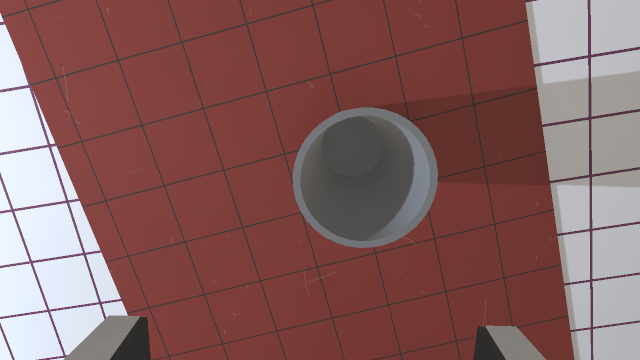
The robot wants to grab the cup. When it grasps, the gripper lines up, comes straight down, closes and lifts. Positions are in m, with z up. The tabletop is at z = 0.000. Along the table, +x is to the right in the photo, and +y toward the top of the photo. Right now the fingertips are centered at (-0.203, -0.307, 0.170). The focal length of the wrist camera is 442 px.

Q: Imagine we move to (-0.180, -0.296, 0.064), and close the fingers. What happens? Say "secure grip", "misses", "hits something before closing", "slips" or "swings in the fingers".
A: secure grip
